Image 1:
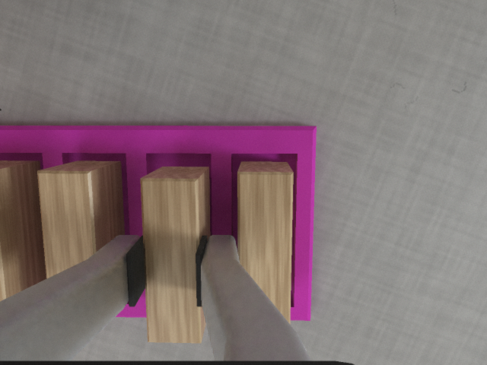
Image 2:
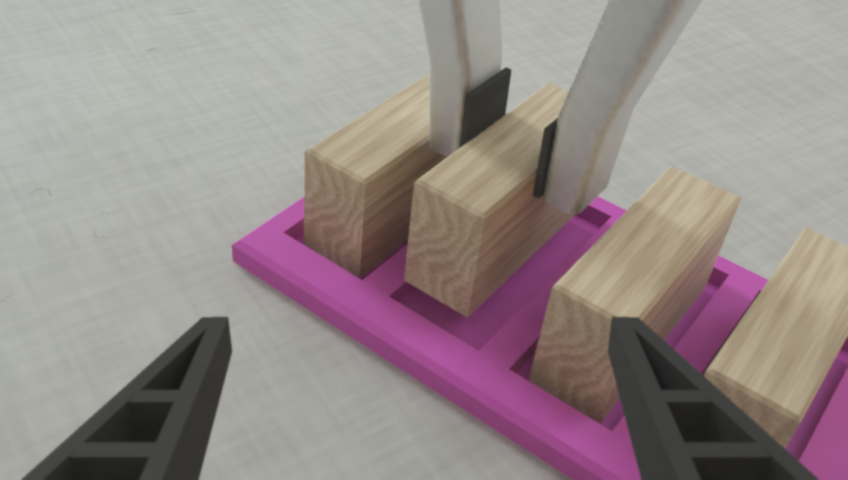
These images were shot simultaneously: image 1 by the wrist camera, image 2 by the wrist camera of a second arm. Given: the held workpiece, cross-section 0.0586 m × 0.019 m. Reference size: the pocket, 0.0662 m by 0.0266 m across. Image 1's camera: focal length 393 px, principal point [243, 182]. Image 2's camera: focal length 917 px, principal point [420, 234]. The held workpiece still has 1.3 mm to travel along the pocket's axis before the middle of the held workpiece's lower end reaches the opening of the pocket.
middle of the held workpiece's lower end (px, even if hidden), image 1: [187, 236]
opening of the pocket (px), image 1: [180, 231]
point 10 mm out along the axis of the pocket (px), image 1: [175, 239]
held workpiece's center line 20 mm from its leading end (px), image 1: [178, 252]
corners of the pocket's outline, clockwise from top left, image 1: [145, 153], [211, 153], [213, 305], [152, 304]
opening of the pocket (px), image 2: [507, 253]
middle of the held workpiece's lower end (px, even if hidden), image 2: [500, 241]
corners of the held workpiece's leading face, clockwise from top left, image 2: [408, 282], [529, 179], [582, 205], [466, 316]
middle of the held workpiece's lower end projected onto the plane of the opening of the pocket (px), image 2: [499, 245]
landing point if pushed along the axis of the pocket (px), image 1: [188, 235]
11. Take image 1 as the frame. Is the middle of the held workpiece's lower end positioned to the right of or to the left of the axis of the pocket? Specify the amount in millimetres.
right, 3.3 mm
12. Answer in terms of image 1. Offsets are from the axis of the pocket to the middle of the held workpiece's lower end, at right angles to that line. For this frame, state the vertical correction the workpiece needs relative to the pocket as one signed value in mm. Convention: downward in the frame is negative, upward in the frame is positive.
+1.4 mm
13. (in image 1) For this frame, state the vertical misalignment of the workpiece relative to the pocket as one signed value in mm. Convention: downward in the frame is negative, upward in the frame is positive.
-1.4 mm
